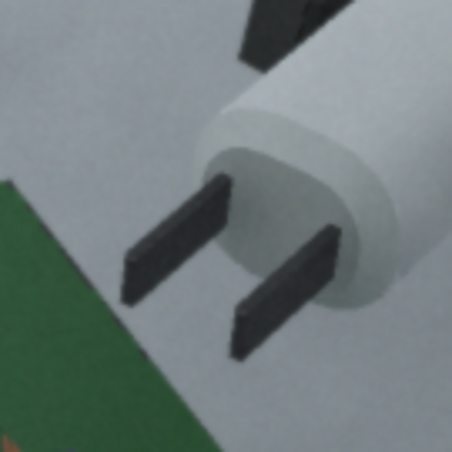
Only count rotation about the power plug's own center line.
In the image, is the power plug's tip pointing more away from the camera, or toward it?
toward
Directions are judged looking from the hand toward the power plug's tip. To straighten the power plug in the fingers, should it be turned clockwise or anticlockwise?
anticlockwise
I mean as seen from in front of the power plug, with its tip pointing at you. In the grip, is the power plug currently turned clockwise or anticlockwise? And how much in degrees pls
5° anticlockwise
